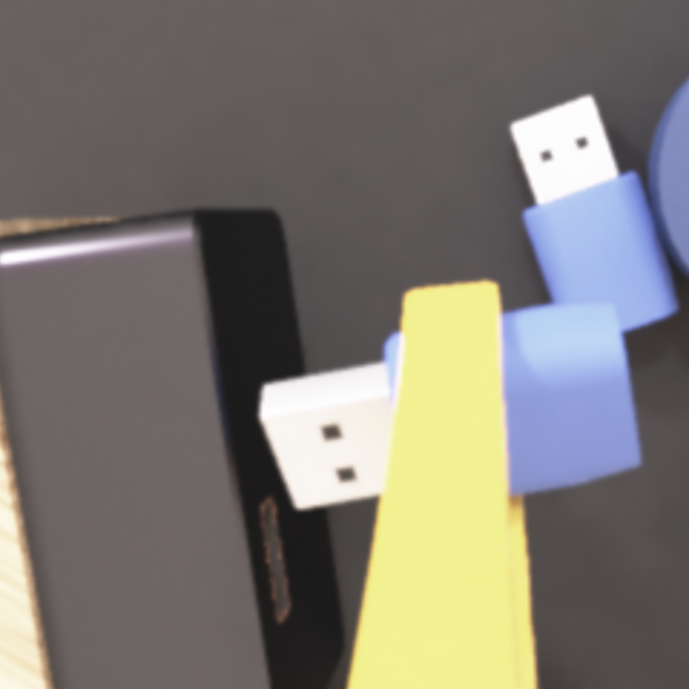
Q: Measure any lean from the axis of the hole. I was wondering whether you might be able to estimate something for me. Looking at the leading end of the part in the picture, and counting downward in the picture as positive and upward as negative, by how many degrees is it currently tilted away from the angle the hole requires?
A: +3°
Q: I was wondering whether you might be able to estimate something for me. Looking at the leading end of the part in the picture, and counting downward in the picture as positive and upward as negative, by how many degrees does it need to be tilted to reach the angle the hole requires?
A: -3°
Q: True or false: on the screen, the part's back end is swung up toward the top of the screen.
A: True
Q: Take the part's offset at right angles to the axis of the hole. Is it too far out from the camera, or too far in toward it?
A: Too far in toward the camera, 23.5 mm.
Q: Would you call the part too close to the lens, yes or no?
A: Yes
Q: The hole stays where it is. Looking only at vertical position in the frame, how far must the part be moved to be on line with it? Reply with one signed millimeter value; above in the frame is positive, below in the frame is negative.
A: -11.0 mm
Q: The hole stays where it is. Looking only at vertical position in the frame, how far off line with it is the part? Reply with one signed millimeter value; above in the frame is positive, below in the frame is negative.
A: +11.0 mm
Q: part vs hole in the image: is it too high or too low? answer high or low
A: high
